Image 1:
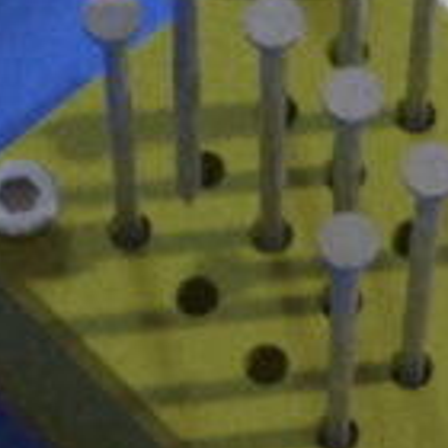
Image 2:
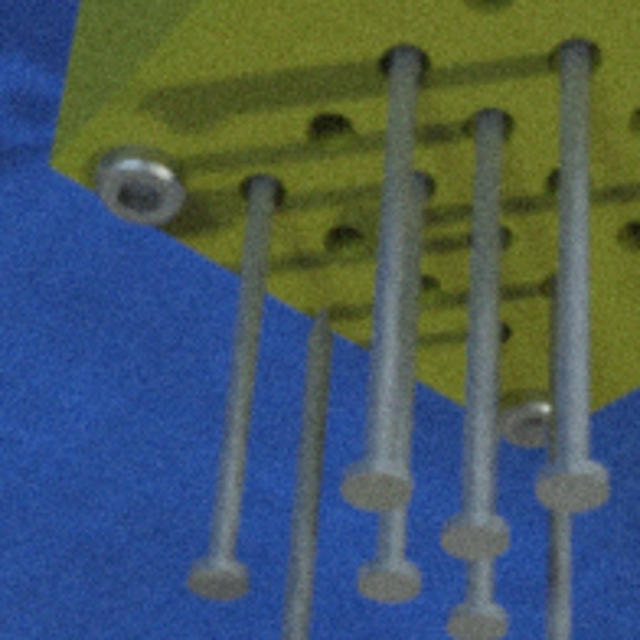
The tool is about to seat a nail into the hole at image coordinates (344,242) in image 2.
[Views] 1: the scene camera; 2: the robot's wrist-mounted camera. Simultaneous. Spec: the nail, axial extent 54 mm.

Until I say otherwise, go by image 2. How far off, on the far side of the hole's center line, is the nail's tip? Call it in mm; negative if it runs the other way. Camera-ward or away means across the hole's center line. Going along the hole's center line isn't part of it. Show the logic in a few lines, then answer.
Image 2: leading end at [323, 308], hole at [344, 242]
Image 1: leading end at [188, 206], hole at [197, 296]
Let g be the gap along the axis, d the offset away from image 2's camera, and s the offset to the right in image 2
s ≈ -1.2 mm
In image 2 it looks 5.0 mm out along the axis: 0.75 g + 0.66 d = 5.0
In image 1 it looks 7.2 mm out along the axis: 0.43 g - 0.88 d - 0.21 s = 7.2
Solving: g = 9.5 mm, d = -3.2 mm
=> -3.2

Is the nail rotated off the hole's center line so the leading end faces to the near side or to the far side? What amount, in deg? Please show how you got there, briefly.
If it were straight, the nail would be seen about 51° from end-on
It's seen about 48° from end-on
Its tail end leans 51 - 48 = 3° to the near side, so its leading end points to the far side
=> 3° to the far side

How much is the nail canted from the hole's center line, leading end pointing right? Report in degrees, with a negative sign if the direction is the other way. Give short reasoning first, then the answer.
Leading end at [323, 308]
20 mm back along its center line: [304, 526]
If it were straight, that would be at [303, 533]
The difference has a component of 1.0 px right
At about 14.11 px/mm, that's 1.0 / 14.11 = 0.1 mm
Its tail end leans asin(0.1 / 20) = 0° that way
=> 0

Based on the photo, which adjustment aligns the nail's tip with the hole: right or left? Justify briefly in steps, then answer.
Leading end at [323, 308], hole at [344, 242]
Gap along the axis ≈ 9.5 mm
Pushed straight in, it lands at [331, 211]
Its miss has a component of 15.3 px left
Scale that way ≈ 12.49 px/mm
Offset = 15.3 / 12.49 = 1.2 mm
=> Right
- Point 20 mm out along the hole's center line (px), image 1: [192, 184]
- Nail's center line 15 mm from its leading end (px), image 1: [186, 109]
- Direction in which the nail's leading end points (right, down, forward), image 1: [-0.05, 0.48, 0.87]
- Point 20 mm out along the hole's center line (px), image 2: [327, 448]
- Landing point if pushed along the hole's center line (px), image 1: [190, 258]
